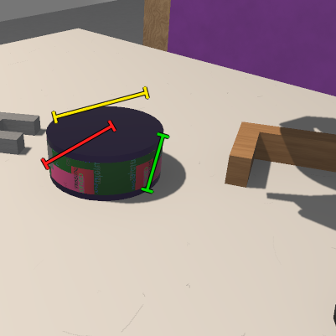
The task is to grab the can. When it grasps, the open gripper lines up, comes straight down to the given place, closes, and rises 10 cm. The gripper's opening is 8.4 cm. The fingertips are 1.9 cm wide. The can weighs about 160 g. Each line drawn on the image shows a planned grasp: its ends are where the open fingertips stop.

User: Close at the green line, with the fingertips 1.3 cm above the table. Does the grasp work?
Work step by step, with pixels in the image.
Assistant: Open fingertips: (147, 190) and (163, 135)
Way in: clear.
The fingers overlap it by 2.2 cm from their tips.
They meet a corner or a slope.
That's too steep for friction to hold.
Answer: No.
